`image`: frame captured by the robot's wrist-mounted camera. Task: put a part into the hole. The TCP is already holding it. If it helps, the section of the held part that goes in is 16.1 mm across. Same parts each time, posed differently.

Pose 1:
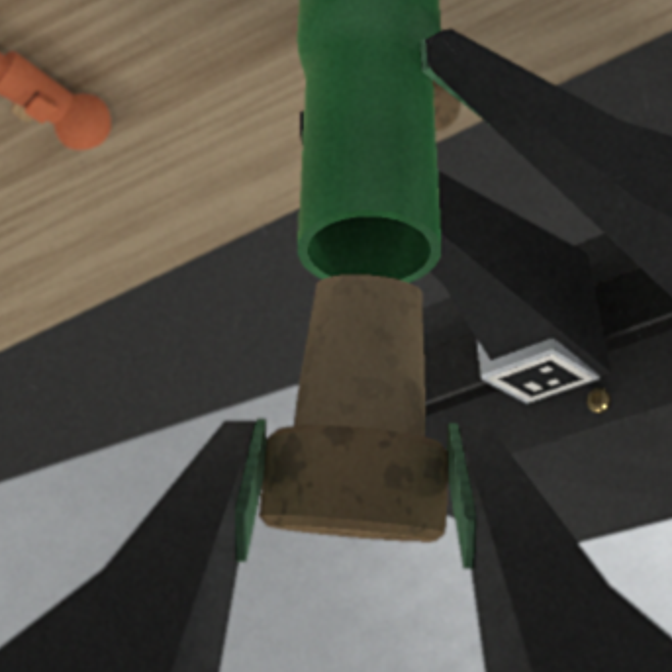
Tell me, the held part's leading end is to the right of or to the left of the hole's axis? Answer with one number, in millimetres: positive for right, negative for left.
0.0
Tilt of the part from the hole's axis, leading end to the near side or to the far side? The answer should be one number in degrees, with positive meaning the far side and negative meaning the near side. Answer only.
-17
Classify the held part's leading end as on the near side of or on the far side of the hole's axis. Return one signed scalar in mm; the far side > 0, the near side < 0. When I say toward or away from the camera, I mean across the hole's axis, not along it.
0.1
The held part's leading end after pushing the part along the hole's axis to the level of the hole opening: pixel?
(369, 252)

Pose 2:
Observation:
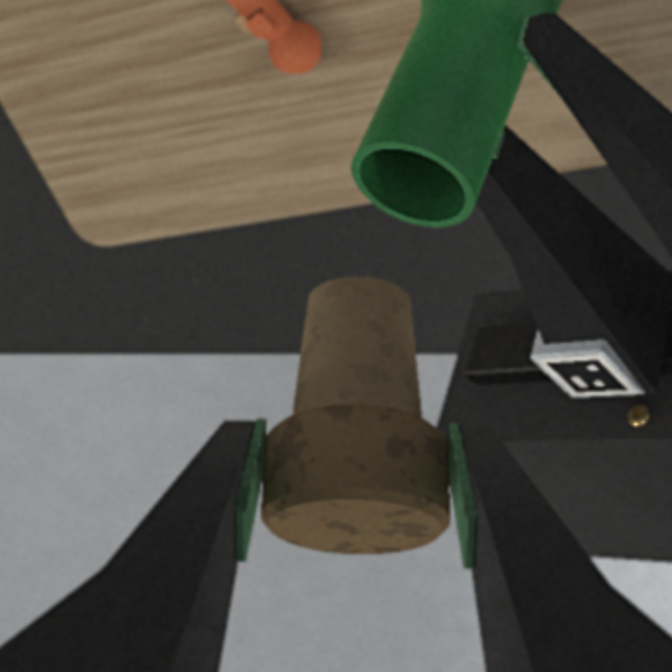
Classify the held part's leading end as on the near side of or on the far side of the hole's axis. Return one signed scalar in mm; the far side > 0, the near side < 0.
-2.2
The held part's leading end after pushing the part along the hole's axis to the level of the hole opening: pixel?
(412, 177)

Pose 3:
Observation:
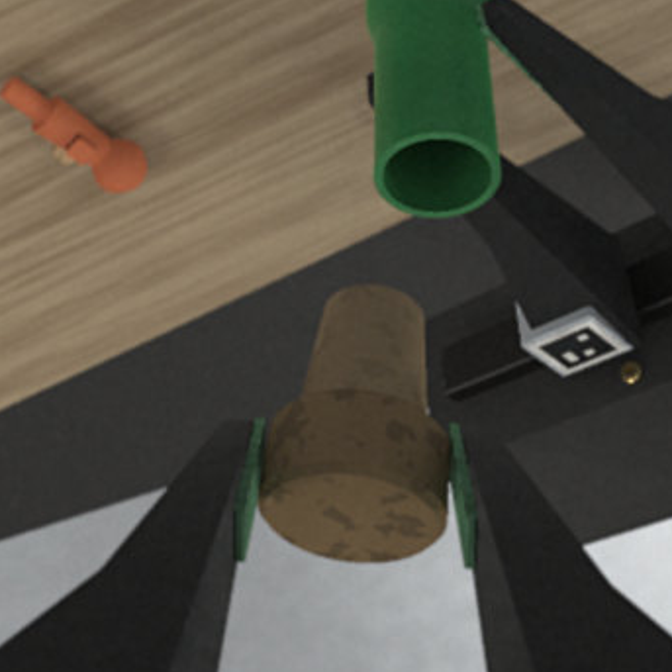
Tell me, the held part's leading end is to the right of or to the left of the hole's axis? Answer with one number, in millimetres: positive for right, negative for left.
-9.4
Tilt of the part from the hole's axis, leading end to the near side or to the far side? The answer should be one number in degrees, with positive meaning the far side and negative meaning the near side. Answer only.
4
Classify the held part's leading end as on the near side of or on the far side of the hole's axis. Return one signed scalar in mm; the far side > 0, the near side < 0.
1.0
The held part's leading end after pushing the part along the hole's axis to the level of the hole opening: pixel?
(374, 182)
